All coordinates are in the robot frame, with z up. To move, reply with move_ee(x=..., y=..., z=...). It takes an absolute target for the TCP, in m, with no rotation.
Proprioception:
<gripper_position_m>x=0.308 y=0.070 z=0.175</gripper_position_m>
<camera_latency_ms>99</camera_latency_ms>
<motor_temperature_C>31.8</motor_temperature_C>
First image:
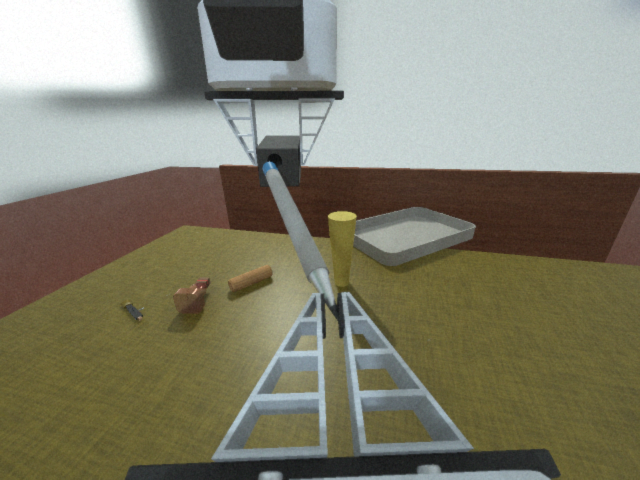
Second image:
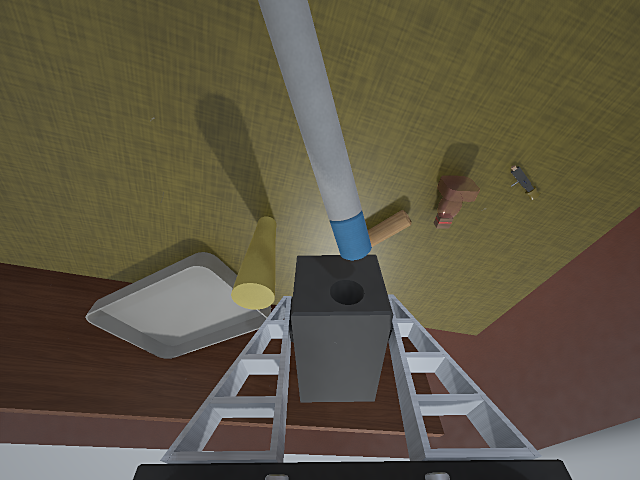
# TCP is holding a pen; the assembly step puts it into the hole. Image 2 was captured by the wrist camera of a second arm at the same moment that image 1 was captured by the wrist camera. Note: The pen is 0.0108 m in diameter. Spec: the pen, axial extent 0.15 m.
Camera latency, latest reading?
99 ms
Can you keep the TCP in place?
move_ee(x=0.308, y=0.070, z=0.175)
